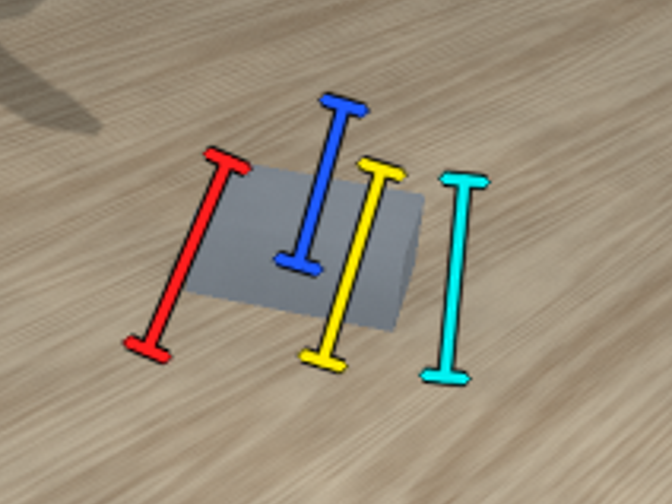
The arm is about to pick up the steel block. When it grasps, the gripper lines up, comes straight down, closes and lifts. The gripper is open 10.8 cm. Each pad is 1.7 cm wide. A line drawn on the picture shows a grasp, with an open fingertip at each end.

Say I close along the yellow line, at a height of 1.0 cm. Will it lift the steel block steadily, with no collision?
Yes.
